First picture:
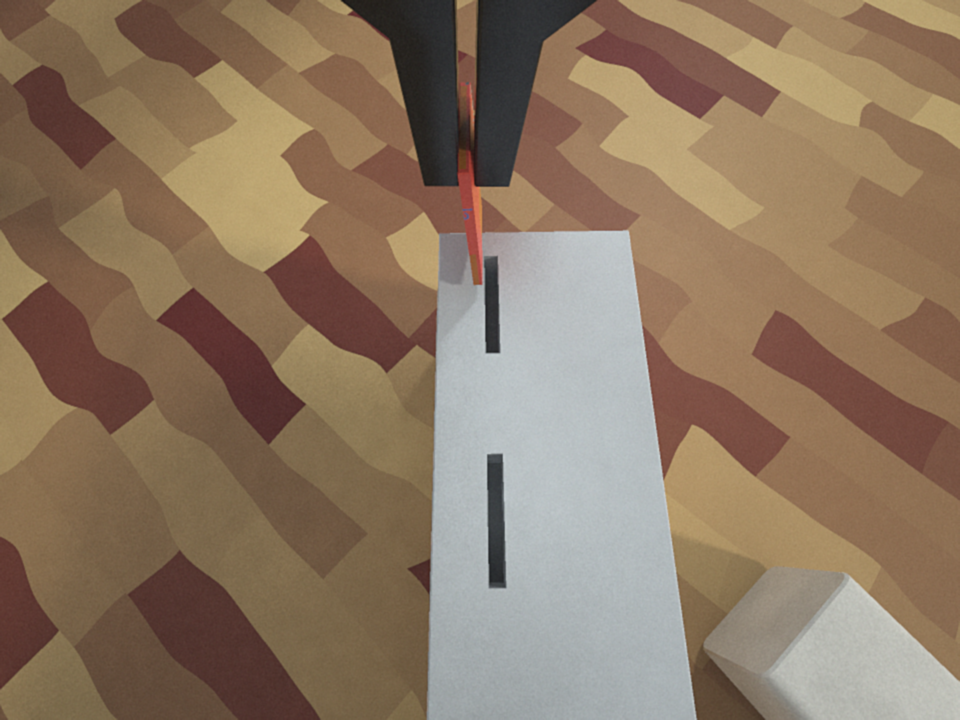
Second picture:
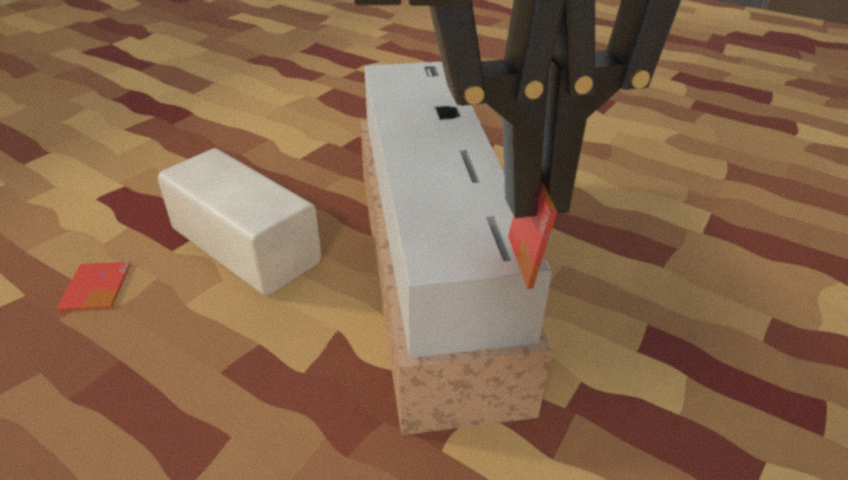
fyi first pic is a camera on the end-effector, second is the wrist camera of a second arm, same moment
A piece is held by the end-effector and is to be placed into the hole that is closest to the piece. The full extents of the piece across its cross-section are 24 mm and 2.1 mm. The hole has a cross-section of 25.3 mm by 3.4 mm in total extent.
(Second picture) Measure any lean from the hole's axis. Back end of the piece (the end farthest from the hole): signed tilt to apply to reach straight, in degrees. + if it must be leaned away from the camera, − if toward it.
4°
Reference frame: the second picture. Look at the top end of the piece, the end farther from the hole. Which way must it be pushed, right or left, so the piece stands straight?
Left
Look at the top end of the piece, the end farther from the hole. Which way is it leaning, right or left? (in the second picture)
Right
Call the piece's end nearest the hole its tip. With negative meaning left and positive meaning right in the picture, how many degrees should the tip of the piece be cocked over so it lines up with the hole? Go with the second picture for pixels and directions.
5°
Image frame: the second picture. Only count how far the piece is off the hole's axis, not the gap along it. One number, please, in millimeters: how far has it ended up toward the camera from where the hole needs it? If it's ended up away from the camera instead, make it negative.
+13 mm
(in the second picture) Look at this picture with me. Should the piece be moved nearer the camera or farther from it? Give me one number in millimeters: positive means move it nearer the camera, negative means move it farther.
-13 mm
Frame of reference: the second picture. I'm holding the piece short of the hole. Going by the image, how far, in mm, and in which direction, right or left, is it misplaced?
8 mm, right
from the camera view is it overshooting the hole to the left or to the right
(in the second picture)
to the right
